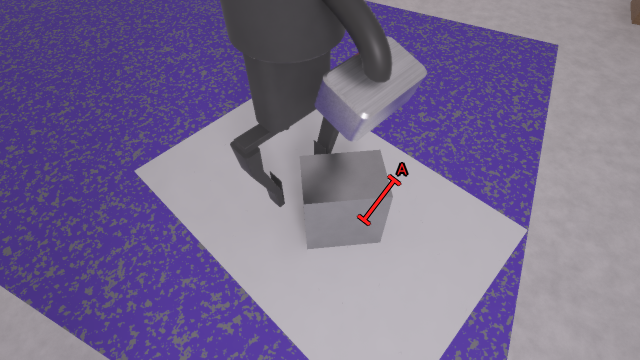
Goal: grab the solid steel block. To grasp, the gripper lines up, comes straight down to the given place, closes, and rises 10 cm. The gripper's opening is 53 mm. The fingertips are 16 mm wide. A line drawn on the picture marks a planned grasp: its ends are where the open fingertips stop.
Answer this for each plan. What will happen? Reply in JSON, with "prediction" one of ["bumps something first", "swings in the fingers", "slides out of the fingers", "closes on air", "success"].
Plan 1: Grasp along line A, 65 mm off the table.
{"prediction": "slides out of the fingers"}
